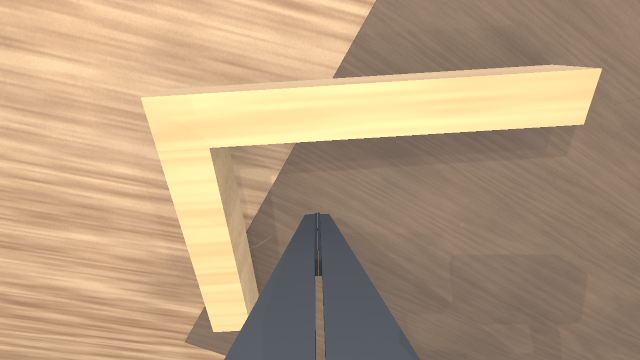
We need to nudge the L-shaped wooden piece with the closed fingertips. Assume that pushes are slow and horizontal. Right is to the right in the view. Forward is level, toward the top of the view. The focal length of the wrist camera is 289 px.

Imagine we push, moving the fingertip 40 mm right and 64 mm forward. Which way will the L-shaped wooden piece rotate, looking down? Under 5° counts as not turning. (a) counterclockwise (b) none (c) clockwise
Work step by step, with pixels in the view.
The push goes from [317, 220] to [423, 75].
In the view, it goes mostly up.
The center of mass is at [302, 163].
The push's line passes right of the center of mass.
Pushing up, right of the center of mass, turns it counterclockwise.
Answer: a
